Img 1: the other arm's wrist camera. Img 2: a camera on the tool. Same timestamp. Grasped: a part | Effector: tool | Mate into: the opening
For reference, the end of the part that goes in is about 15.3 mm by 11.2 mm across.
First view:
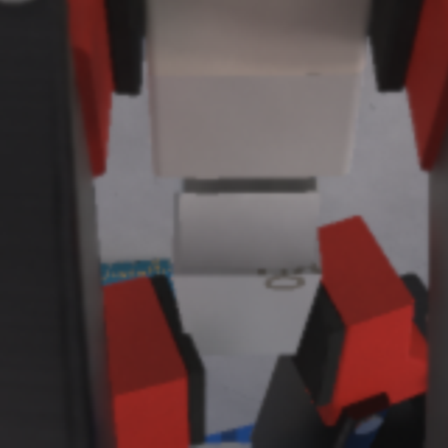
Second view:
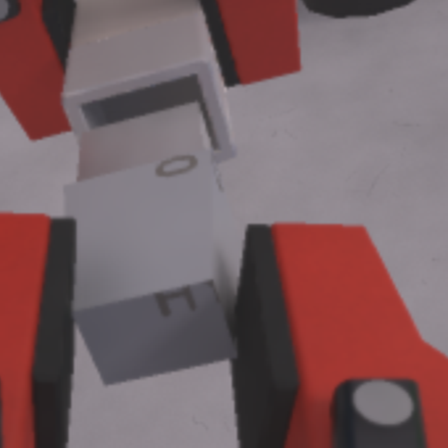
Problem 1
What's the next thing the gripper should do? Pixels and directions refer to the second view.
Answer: It's lined up and straight, so guide it straight in.
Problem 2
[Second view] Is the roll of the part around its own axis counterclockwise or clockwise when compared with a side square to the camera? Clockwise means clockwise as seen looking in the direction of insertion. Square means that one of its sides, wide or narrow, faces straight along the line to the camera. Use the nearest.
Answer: Counterclockwise
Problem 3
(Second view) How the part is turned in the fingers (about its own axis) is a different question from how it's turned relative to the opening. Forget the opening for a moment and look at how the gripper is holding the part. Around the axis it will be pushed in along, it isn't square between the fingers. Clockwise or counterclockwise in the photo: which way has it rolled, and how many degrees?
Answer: counterclockwise, 19 degrees
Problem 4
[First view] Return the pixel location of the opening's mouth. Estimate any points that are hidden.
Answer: (249, 124)
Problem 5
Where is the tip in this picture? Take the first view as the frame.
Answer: (248, 158)
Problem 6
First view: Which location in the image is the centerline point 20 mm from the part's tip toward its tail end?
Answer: (244, 261)
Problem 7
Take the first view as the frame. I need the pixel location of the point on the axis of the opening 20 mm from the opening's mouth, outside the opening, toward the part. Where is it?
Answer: (244, 235)
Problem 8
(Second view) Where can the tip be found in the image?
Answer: (151, 151)
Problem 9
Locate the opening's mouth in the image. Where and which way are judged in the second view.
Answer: (150, 128)
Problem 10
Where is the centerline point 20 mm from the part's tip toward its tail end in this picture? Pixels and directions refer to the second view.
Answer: (154, 244)
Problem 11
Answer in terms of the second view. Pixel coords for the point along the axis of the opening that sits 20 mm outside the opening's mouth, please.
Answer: (152, 214)
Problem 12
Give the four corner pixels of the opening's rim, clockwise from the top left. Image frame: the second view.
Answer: (79, 106), (196, 75), (219, 150), (107, 178)
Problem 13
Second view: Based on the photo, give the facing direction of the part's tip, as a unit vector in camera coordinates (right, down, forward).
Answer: [0.02, -0.57, 0.82]
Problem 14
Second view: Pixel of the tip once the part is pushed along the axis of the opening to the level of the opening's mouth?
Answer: (151, 129)
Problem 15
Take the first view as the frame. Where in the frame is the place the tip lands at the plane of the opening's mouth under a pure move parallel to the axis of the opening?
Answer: (250, 123)
